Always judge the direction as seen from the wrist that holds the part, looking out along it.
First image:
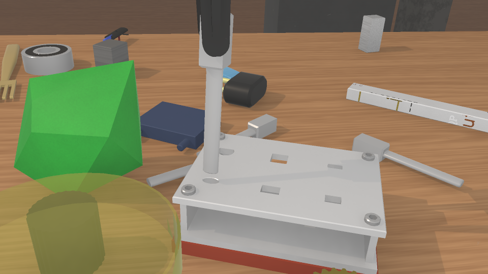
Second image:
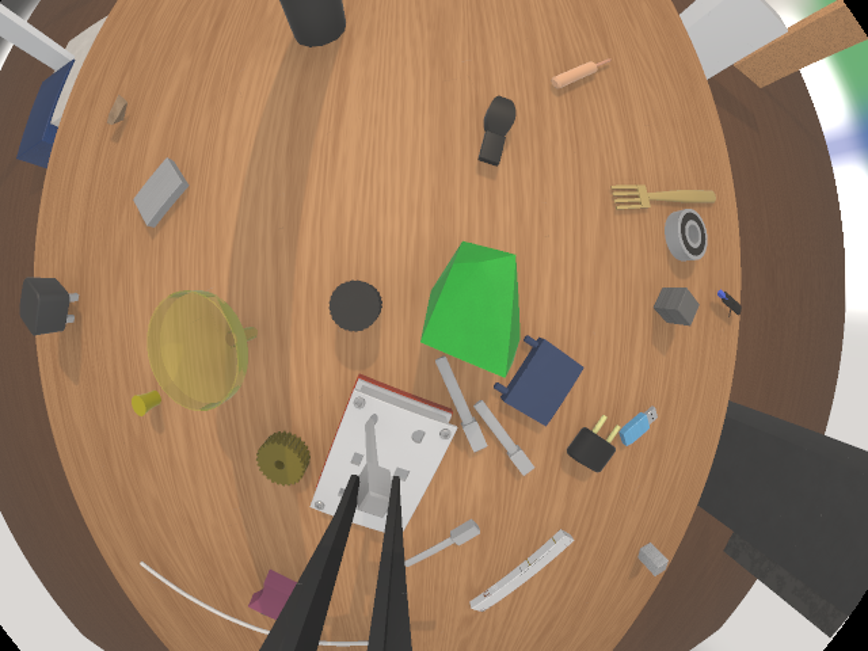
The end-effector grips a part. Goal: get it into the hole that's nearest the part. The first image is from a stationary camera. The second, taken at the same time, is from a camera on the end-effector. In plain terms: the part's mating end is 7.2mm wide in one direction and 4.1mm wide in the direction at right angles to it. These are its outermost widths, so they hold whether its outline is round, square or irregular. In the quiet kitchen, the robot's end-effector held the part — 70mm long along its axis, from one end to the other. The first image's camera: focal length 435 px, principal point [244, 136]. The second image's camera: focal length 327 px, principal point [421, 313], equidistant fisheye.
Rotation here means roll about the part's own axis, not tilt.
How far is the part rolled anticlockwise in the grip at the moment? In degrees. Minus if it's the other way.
-30
